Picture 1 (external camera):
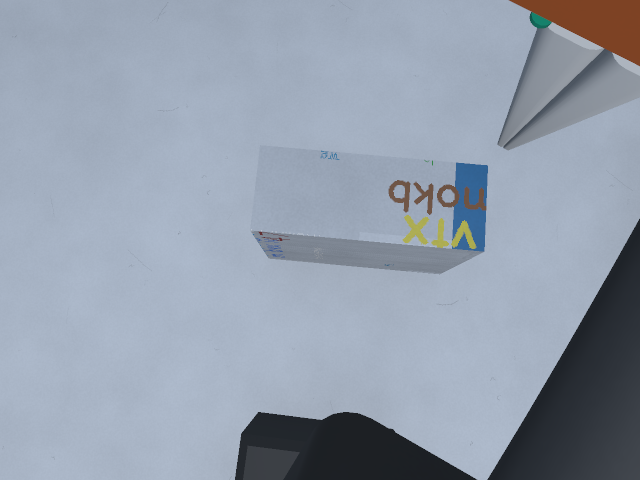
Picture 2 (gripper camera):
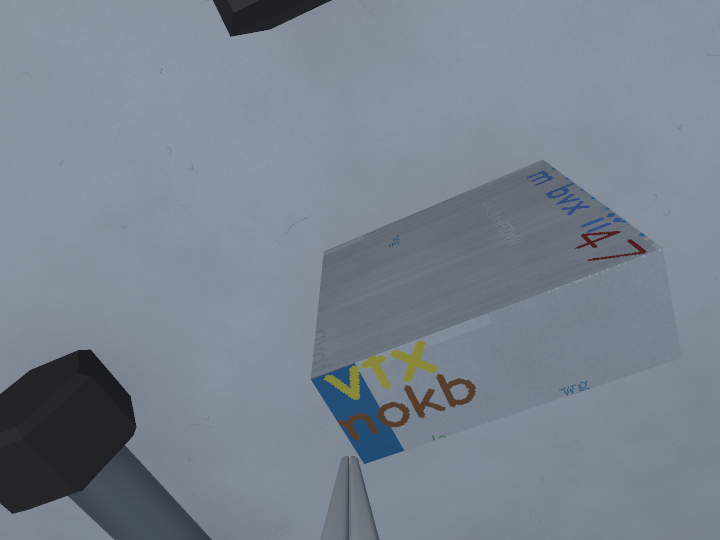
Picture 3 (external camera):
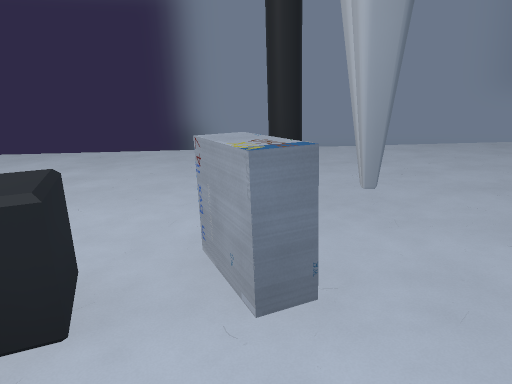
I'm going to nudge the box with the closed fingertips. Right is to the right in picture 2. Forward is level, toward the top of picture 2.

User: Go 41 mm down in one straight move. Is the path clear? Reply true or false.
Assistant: true
